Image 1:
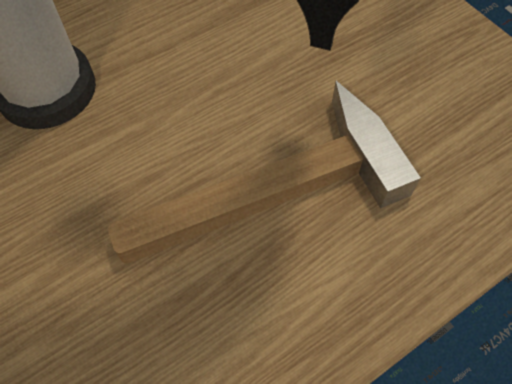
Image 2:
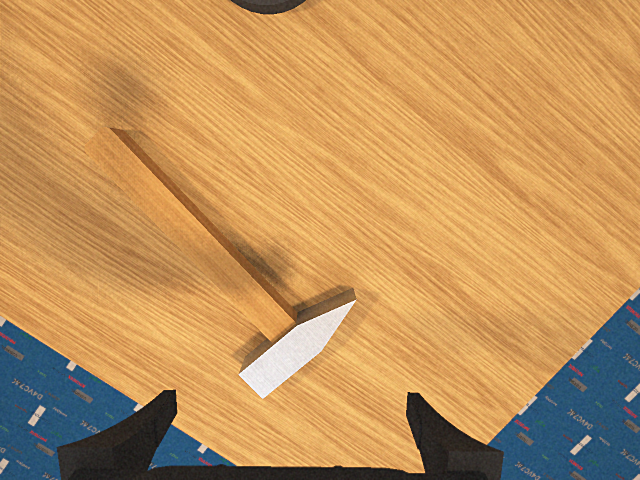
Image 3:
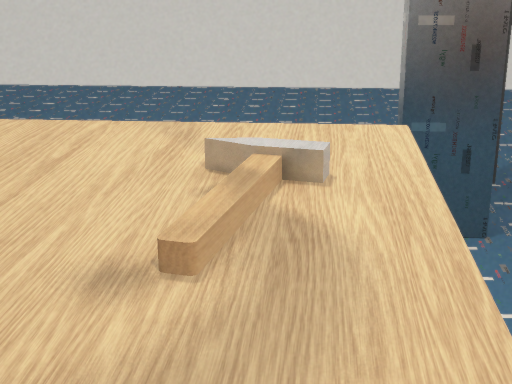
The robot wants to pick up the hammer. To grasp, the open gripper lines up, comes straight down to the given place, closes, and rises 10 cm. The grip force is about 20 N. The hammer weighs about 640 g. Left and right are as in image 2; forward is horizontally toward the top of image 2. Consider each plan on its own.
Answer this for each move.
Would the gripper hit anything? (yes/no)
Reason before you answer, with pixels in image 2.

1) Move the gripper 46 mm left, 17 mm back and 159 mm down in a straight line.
Path of the gripper's tip: [291, 402] to [250, 305]
Height above the table: 158 mm to 0 mm
After 136 mm, a finger hits the hammer at [319, 322].
Answer: yes

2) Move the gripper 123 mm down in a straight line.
Path of the gripper's tip: [291, 402] to [303, 301]
Height above the table: 158 mm to 35 mm
Nothing is in the way.
Answer: no

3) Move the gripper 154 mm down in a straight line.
Path of the gripper's tip: [291, 402] to [304, 288]
Height above the table: 158 mm to 4 mm
After 138 mm, a finger hits the hammer at [238, 287].
Answer: yes

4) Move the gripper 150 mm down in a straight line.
Path of the gripper's tip: [291, 402] to [304, 289]
Height above the table: 158 mm to 8 mm
After 137 mm, a finger hits the hammer at [238, 287].
Answer: yes
